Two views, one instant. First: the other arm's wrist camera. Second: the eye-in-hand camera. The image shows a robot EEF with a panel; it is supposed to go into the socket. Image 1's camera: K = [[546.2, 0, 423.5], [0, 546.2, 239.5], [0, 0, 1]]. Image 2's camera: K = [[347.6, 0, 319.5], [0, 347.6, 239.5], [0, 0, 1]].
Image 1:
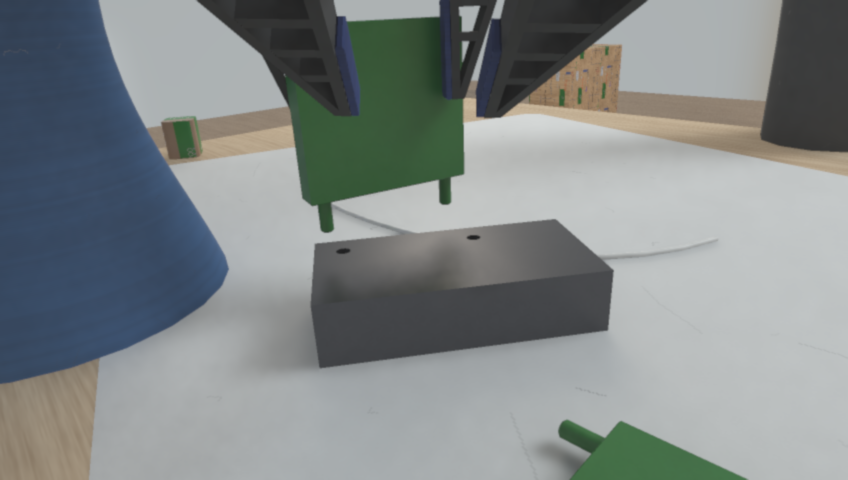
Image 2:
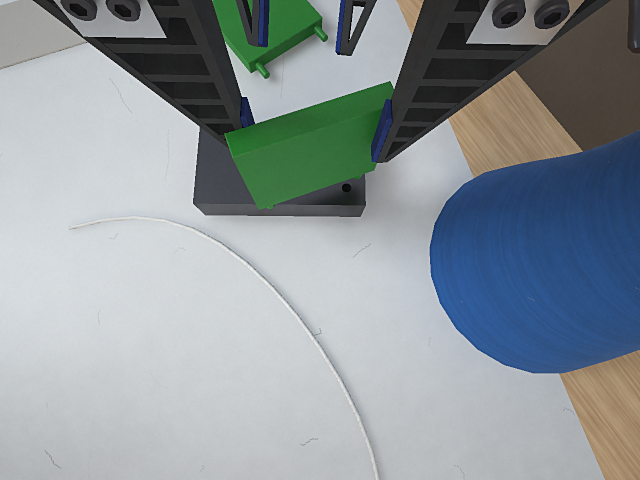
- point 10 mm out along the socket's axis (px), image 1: (407, 216)
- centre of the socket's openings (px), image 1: (409, 244)
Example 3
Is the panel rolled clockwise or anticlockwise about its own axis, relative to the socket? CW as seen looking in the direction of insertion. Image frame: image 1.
anticlockwise
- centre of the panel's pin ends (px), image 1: (389, 216)
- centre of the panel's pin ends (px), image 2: (314, 190)
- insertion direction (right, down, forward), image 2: [-0.02, 0.22, 0.98]
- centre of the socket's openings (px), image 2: (303, 187)
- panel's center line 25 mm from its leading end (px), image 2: (314, 168)
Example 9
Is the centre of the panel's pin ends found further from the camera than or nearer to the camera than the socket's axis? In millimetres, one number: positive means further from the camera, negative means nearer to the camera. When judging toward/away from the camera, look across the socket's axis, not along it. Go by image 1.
4.4
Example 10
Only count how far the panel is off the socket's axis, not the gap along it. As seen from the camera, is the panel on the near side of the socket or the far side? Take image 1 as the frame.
far
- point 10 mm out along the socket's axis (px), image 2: (302, 179)
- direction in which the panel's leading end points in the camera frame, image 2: [-0.02, 0.22, 0.97]
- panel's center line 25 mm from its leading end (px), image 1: (384, 145)
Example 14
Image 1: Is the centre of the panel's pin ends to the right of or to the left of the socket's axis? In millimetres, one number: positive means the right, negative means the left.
-6.1
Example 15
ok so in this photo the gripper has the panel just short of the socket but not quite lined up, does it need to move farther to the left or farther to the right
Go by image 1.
farther to the right
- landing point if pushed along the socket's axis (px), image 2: (314, 196)
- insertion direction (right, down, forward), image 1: [0.05, 0.92, 0.38]
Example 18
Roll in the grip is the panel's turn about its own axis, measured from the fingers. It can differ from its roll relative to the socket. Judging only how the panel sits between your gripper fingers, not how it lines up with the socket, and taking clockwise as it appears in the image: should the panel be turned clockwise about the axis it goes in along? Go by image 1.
Yes
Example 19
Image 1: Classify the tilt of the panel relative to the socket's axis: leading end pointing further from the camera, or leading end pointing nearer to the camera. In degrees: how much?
0°
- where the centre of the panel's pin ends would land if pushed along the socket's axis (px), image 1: (391, 240)
